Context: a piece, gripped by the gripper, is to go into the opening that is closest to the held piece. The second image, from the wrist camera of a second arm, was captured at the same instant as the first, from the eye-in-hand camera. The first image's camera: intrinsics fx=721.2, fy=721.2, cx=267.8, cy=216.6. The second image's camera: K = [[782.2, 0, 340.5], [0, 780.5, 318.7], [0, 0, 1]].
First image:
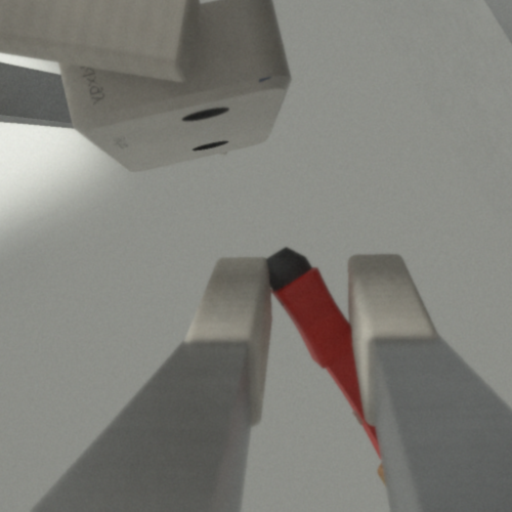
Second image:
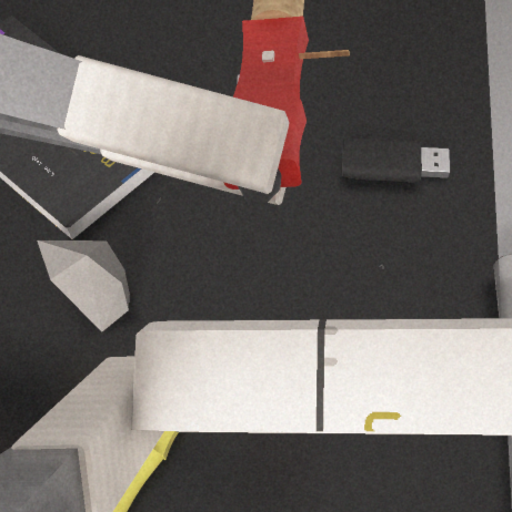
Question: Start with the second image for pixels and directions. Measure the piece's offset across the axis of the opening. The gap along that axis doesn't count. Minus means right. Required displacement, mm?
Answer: 2.9 mm
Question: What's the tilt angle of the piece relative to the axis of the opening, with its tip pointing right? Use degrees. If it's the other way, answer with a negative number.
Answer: -4
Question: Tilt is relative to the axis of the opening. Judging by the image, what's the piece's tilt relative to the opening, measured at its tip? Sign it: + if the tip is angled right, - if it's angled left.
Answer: -4°
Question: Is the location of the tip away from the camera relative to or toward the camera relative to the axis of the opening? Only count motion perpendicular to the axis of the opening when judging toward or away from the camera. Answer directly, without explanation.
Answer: Away
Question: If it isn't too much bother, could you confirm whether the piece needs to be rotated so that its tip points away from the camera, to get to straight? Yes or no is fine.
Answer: Yes
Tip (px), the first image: (276, 252)
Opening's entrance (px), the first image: (205, 114)
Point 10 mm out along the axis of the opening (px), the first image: (218, 168)
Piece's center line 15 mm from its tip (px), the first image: (319, 323)
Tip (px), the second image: (256, 199)
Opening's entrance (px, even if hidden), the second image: (236, 338)
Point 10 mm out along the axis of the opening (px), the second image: (238, 282)
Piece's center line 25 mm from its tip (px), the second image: (268, 97)
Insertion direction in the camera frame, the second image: [-0.01, 0.99, -0.15]
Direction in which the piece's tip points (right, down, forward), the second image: [-0.04, 0.89, -0.45]
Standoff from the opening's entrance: 27.1 mm
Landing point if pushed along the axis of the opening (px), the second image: (252, 343)
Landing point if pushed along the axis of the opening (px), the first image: (241, 107)
